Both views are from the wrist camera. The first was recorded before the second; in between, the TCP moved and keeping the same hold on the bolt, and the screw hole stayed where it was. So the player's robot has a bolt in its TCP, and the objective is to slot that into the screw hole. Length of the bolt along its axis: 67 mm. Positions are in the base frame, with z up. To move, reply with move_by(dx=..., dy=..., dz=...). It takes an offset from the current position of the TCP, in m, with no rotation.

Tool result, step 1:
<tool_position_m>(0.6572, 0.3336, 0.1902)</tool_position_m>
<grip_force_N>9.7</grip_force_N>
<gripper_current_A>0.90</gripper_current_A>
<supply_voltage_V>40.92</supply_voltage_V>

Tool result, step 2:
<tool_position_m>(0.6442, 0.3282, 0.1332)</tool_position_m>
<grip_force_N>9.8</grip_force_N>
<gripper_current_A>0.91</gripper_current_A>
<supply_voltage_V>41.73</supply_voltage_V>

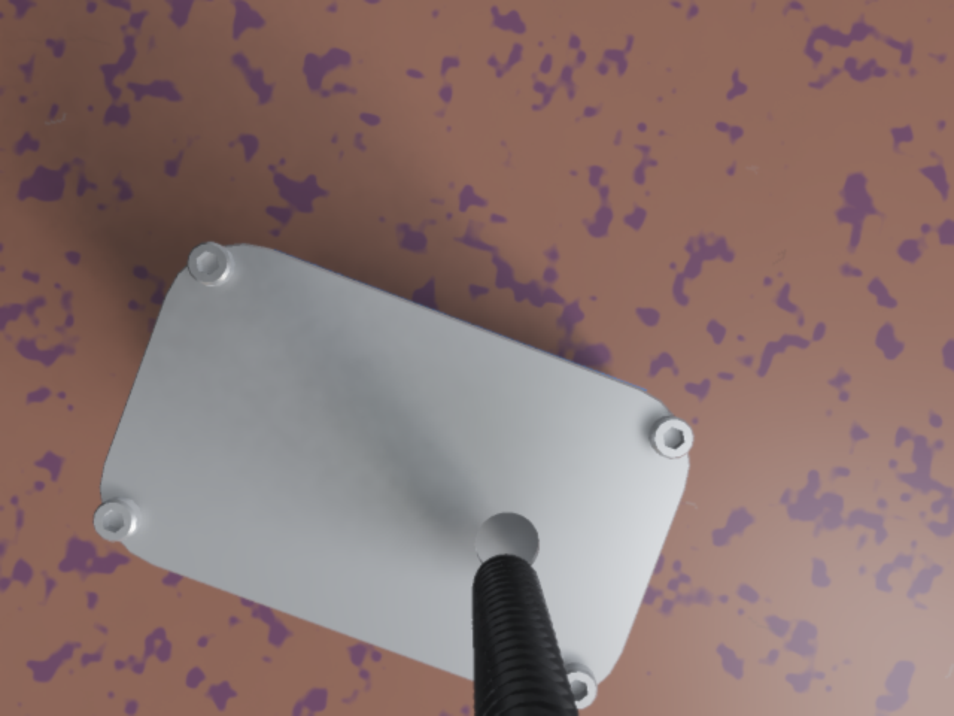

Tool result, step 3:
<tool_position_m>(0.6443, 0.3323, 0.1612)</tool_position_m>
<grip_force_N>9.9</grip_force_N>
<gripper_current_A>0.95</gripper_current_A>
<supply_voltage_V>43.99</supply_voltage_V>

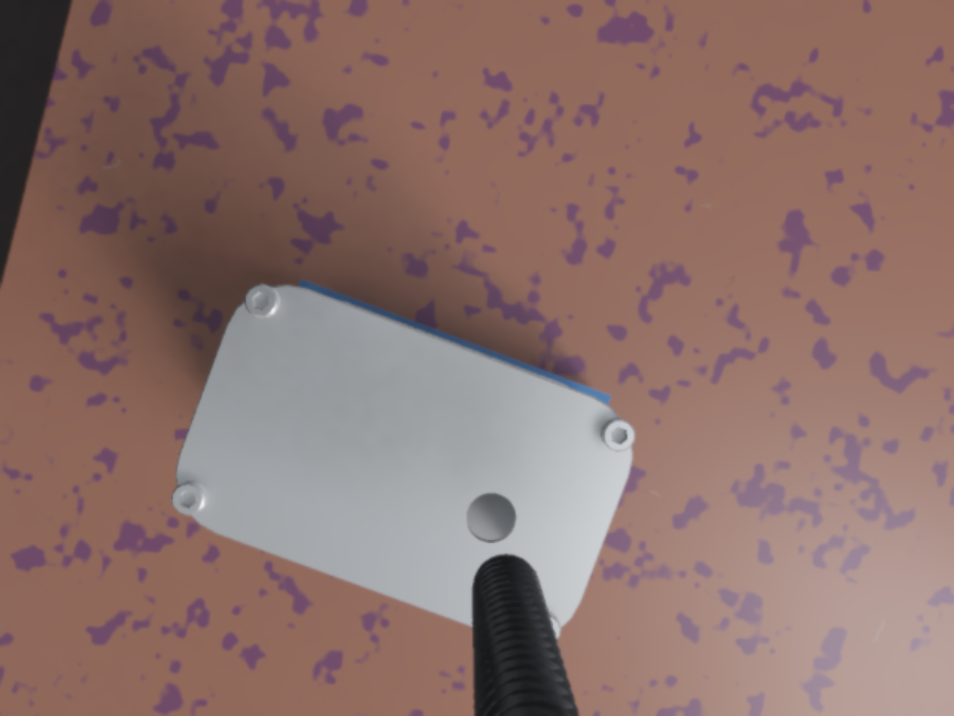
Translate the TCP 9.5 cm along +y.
move_by(dx=0.0000, dy=0.0950, dz=0.0000)

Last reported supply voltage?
43.99 V

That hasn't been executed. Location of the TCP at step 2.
(0.6442, 0.3282, 0.1332)
